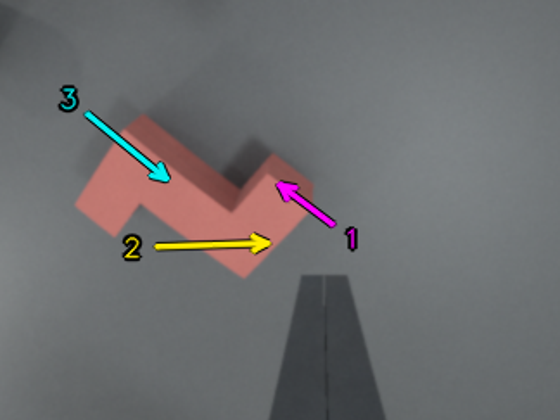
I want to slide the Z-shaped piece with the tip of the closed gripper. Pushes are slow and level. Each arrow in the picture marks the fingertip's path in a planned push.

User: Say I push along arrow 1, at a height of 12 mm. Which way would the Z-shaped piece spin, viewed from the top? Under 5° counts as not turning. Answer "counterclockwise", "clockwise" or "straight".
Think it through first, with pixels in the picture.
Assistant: The push goes from (332, 224) to (280, 185).
In the picture, it goes mostly left.
The center of mass is at (191, 196).
The push's line passes above the center of mass.
Pushing left, above the center of mass, turns it counterclockwise.
Answer: counterclockwise
